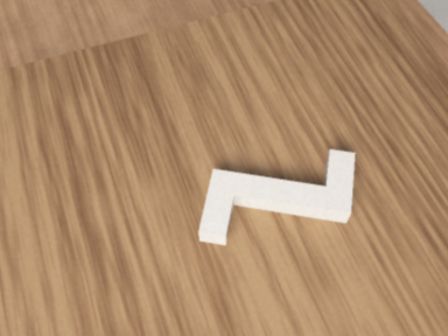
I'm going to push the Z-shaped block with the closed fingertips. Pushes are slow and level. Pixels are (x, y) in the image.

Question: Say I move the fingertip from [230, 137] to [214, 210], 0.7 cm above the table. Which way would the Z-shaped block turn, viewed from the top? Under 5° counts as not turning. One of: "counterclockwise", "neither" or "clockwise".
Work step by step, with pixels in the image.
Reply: In the image, it goes mostly down.
The center of mass is at [279, 195].
The push's line passes left of the center of mass.
Pushing down, left of the center of mass, turns it counterclockwise.
Answer: counterclockwise
